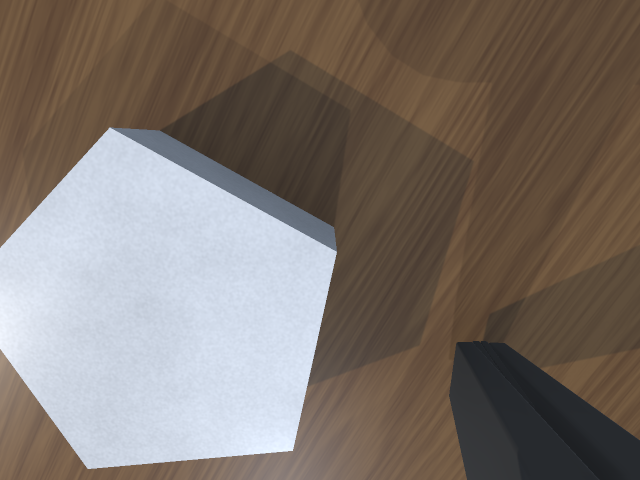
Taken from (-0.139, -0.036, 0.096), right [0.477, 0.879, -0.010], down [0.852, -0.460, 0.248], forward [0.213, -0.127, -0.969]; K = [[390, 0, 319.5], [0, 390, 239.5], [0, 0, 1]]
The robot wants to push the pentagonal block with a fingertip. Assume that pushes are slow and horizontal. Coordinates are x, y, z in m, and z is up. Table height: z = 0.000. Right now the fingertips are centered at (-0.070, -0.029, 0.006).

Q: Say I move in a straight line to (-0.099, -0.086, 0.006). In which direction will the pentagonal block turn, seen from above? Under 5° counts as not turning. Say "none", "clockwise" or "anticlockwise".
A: clockwise

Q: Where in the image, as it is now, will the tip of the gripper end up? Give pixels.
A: (229, 370)

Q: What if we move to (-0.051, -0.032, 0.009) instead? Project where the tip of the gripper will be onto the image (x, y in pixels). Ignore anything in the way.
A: (494, 434)
